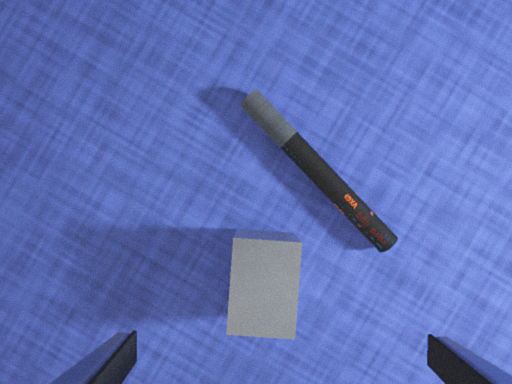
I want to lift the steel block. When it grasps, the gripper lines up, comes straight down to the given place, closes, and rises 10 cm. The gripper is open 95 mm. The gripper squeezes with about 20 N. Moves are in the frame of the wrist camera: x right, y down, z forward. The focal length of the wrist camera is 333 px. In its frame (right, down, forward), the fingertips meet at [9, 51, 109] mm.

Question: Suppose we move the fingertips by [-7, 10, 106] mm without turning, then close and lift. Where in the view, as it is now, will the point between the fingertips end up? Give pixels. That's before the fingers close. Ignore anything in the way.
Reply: [258, 286]

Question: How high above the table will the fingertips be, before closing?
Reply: 24 mm

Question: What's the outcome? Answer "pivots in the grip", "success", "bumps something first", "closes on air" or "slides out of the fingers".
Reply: success

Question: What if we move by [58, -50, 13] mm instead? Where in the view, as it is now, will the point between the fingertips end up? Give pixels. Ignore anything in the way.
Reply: [439, 195]

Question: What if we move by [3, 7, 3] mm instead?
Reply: [289, 363]

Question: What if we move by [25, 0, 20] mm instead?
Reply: [341, 323]
